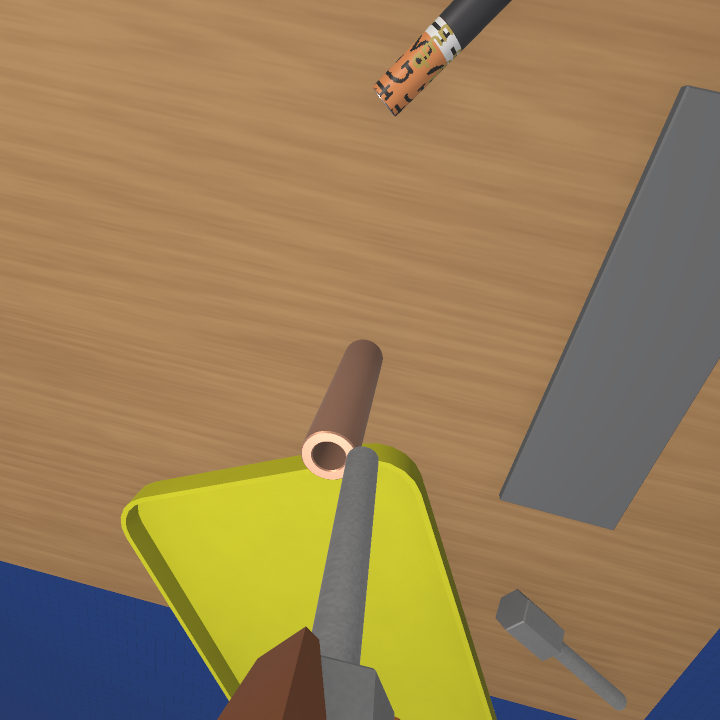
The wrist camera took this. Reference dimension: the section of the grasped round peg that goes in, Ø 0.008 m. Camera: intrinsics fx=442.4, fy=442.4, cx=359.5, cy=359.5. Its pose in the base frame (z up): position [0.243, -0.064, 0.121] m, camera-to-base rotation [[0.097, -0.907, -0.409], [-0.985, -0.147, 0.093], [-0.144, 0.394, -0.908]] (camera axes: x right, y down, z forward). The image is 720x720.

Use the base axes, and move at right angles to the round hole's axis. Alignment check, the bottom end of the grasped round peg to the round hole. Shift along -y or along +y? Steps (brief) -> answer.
Move right ≈ -8.3 mm, along [-0.15, -0.99, 0.00]
Move to the far side ≈ 2.4 mm, along [-0.99, 0.15, 0.00]
y: -8.3 × -0.99 + 2.4 × 0.15 = 8.6 mm
Final answer: +y
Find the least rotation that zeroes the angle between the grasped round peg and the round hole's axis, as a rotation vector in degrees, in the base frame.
[-3, 1, 0]
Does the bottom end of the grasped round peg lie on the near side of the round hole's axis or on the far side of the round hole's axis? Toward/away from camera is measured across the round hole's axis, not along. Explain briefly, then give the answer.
Tip at [362, 459], round hole at [328, 456]
Gap along the axis ≈ 0.4 mm
Pushed straight in, it lands at [362, 458]
Its miss has a component of 7.8 px to the near side
Scale that way ≈ 3.27 px/mm
Offset = 7.8 / 3.27 = 2.4 mm
Final answer: near side
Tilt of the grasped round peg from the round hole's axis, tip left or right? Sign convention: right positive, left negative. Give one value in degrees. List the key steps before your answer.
Tip at [362, 459]
50 mm back along its center line: [331, 673]
If it were straight, that would be at [314, 666]
The difference has a component of 18.1 px right
At about 6.92 px/mm, that's 18.1 / 6.92 = 2.6 mm
Its back end leans asin(2.6 / 50) = 3° that way, so its tip points left
Final answer: -3
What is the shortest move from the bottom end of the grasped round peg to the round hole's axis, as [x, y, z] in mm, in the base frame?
[-1.1, 8.6, 0.0]
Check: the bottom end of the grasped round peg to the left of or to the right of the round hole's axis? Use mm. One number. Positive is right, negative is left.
8.3
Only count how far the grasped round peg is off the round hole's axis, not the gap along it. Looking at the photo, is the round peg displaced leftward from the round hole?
No
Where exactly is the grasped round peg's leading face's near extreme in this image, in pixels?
[366, 447]
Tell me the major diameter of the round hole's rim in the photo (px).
34 px
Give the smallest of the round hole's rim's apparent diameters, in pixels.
28 px
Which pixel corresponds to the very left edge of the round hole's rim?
[312, 451]
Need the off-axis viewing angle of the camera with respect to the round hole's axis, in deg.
38 deg
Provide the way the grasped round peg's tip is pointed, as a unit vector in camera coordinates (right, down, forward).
[0.10, -0.42, 0.90]
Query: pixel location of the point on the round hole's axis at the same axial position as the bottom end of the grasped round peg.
[328, 457]
